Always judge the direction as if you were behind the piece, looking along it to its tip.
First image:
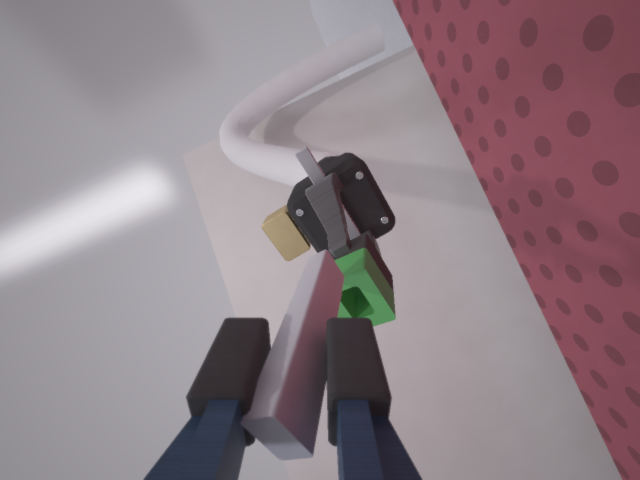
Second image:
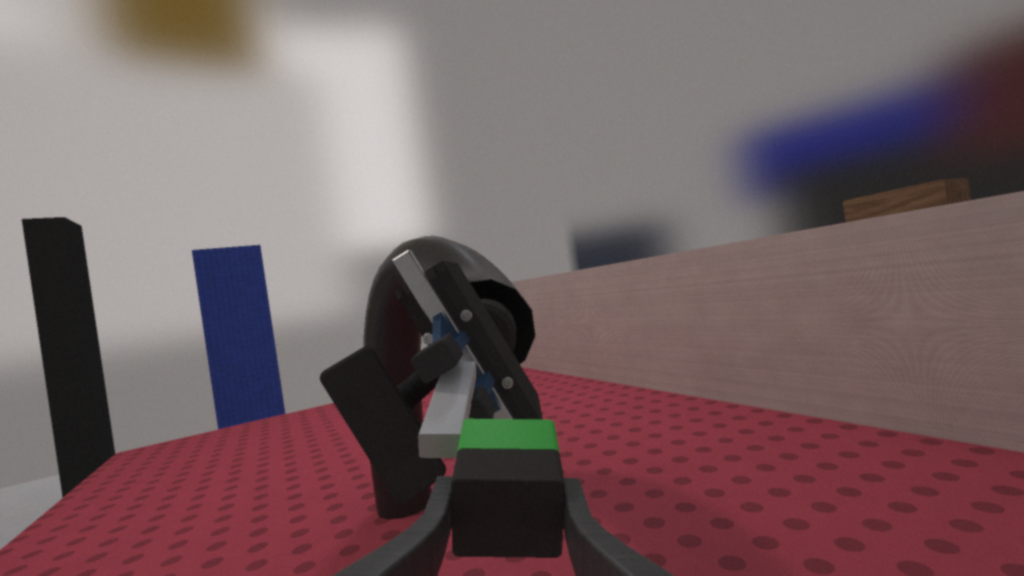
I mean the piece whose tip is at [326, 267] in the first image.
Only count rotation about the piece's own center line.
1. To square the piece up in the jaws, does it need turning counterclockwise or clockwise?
Clockwise
